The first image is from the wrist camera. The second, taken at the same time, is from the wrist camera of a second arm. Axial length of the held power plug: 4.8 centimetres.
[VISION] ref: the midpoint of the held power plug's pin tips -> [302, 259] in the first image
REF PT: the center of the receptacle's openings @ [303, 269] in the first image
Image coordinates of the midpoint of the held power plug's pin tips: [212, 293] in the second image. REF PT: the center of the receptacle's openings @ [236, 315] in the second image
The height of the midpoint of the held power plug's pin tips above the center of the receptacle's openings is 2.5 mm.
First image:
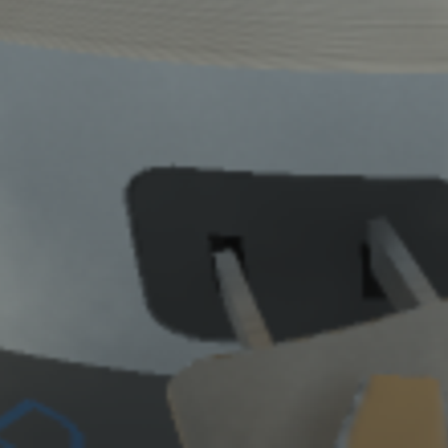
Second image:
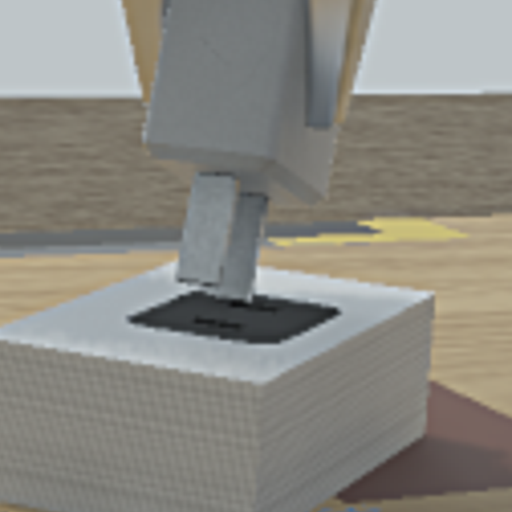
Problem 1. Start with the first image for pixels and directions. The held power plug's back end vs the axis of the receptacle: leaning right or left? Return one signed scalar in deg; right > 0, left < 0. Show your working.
Tip at [302, 259]
10 mm back along its center line: [345, 339]
If it were straight, that would be at [297, 345]
The difference has a component of 47.9 px right
At about 13.83 px/mm, that's 47.9 / 13.83 = 3.5 mm
Its back end leans asin(3.5 / 10) = 20° that way, so its tip points left
Answer: 20
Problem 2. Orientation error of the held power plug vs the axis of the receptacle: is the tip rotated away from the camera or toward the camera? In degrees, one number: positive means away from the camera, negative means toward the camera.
3
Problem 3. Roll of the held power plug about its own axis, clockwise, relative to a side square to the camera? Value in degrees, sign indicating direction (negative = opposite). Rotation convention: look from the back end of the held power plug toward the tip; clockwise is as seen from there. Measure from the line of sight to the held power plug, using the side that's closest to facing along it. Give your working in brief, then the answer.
Across its tip, its midline runs from [217, 275] to [385, 239]
Square to the camera, that would run from [222, 287] to [382, 227]
So it's rolled about 13° clockwise
Answer: 13
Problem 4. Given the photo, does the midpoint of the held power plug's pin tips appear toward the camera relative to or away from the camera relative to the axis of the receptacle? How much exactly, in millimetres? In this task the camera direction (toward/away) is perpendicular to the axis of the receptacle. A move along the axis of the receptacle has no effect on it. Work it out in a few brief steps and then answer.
The first image: tip at [302, 259], receptacle at [303, 269]
The second image: tip at [212, 293], receptacle at [236, 315]
Let g be the gap along the axis, d the offset away from the first image's camera, and s the offset to the right in the first image
s ≈ -0.1 mm
In the first image it looks -0.9 mm out along the axis: 0.72 g + 0.69 d = -0.9
In the second image it looks 2.8 mm out along the axis: 0.98 g - 0.1 d + 0.19 s = 2.8
Solving: g = 2.5 mm, d = -3.9 mm
Answer: toward, 3.9 mm
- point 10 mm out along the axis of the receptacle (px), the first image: [298, 351]
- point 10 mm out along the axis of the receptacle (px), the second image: [240, 243]
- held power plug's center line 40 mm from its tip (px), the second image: [265, 14]
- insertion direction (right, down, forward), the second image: [-0.06, 0.98, 0.19]
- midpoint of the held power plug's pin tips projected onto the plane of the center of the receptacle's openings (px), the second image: [211, 310]
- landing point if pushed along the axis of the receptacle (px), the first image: [304, 239]
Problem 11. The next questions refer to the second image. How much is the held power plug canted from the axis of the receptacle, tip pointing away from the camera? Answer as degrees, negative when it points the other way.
-19
